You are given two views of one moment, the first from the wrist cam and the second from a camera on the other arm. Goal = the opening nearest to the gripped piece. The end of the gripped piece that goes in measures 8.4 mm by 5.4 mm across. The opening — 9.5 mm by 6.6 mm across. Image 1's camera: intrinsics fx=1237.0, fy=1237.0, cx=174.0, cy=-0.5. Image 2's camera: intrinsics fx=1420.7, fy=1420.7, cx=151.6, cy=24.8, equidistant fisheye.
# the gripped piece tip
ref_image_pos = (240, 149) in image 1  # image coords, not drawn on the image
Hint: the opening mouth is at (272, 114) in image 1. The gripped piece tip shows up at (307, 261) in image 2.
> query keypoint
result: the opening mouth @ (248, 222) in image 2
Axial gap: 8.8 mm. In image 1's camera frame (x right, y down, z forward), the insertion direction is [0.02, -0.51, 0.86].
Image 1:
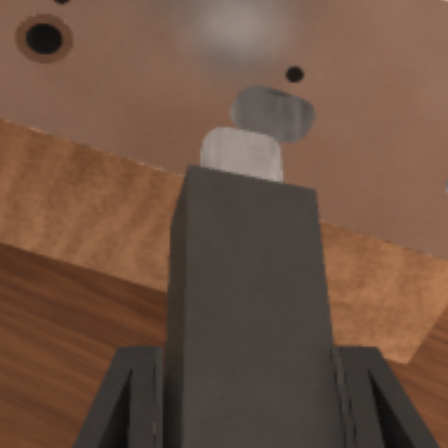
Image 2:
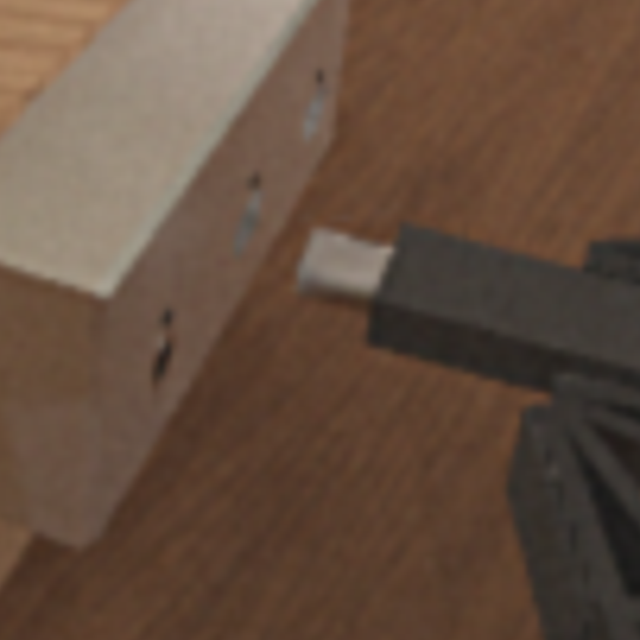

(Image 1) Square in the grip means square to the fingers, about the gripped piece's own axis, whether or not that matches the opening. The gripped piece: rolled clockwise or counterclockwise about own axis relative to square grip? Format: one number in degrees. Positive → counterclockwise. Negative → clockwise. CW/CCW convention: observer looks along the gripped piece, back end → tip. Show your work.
Across its tip, its midline runs from (204, 142) to (276, 157)
Square in the fingers, that would run from (203, 149) to (277, 150)
So it's rolled about 13° clockwise
=> -13
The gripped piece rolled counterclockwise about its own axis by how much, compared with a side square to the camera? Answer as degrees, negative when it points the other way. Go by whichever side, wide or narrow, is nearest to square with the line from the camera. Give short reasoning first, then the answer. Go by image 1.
Across its tip, its midline runs from (204, 142) to (276, 157)
Square to the camera, that would run from (203, 150) to (277, 148)
So it's rolled about 16° clockwise
=> -16
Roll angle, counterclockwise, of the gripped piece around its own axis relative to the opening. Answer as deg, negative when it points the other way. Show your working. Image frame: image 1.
Across its tip, its midline runs from (204, 142) to (276, 157)
Matched to the opening, that would run from (206, 138) to (274, 160)
So it's rolled about 8° counterclockwise
=> 8
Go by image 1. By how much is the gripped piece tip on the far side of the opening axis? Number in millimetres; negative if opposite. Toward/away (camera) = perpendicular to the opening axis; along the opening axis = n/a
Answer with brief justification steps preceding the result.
Image 1: tip at (240, 149), opening at (272, 114)
Image 2: tip at (307, 261), opening at (248, 222)
Let g be the gap along the axis, d the offset away from image 1's camera, and s the offset to the right in image 1
s ≈ -3.8 mm
In image 1 it looks 3.5 mm out along the axis: 0.59 g + 0.81 d + 0.02 s = 3.5
In image 2 it looks 7.9 mm out along the axis: 0.98 g + 0.19 d + 0.1 s = 7.9
Solving: g = 8.8 mm, d = -2.0 mm
=> -2.0
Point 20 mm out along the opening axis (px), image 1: (282, 232)
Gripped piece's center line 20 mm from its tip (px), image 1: (245, 281)
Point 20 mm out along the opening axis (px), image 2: (407, 266)
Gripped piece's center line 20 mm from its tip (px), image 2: (471, 306)
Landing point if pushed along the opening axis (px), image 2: (236, 241)
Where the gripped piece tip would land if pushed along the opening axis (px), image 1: (238, 102)
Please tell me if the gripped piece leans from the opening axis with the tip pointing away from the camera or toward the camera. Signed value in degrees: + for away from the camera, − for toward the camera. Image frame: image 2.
0
